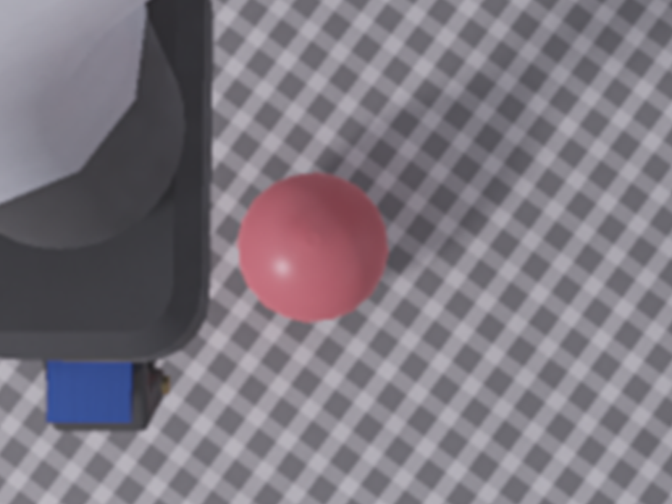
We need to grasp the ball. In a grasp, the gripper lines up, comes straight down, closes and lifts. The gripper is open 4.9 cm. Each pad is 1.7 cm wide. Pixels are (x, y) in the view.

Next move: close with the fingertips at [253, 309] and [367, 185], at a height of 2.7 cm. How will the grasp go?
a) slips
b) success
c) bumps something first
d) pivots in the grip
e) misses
b
